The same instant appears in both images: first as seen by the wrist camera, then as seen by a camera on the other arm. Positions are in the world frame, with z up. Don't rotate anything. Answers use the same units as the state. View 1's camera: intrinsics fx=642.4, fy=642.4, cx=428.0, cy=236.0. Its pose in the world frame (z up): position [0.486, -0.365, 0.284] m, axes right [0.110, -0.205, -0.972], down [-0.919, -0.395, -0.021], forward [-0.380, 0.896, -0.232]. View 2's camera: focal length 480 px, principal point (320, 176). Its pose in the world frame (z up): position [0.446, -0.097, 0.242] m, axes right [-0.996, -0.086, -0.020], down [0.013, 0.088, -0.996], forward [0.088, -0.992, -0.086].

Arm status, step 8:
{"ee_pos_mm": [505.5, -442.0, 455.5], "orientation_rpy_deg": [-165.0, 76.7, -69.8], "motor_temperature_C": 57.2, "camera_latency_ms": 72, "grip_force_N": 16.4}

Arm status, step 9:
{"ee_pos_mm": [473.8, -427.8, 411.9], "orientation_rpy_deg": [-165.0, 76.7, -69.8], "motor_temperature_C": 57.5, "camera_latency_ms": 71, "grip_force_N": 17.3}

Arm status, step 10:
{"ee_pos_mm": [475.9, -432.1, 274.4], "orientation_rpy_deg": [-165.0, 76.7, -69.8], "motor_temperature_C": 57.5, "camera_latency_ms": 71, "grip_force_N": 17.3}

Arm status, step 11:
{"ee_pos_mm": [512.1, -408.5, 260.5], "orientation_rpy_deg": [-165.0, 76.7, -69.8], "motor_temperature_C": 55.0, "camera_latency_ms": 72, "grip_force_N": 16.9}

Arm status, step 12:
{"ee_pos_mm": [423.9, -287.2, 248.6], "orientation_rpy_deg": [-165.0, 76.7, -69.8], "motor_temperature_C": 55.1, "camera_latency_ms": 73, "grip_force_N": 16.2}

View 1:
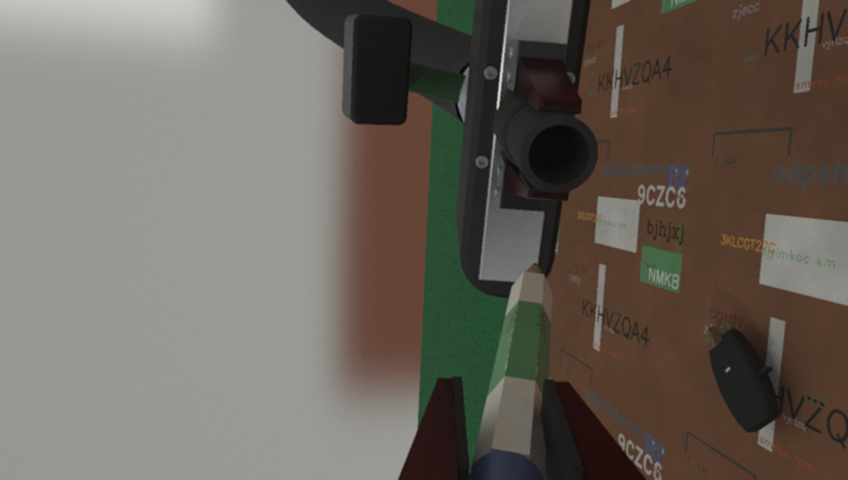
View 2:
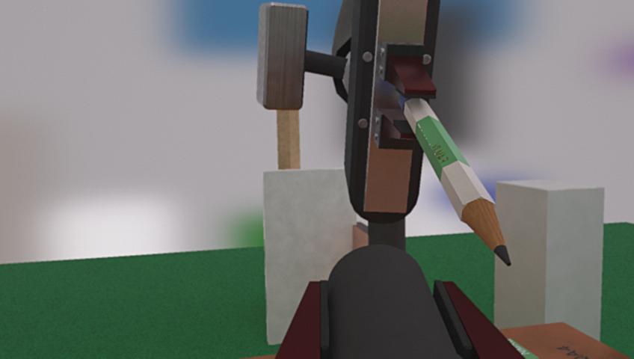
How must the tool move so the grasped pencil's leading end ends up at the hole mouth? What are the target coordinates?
[454.7, -280.7, 244.8]
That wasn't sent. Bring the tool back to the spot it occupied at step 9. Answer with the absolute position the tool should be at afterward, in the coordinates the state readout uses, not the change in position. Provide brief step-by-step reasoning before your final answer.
Now at [423.9, -287.2, 248.6]
Move by [49.9, -140.6, 163.3]
x: 423.9 + 49.9 = 473.8
y: -287.2 - 140.6 = -427.8
z: 248.6 + 163.3 = 411.9
Final answer: [473.8, -427.8, 411.9]
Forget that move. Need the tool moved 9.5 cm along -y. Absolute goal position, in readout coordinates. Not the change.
[423.9, -382.2, 248.6]
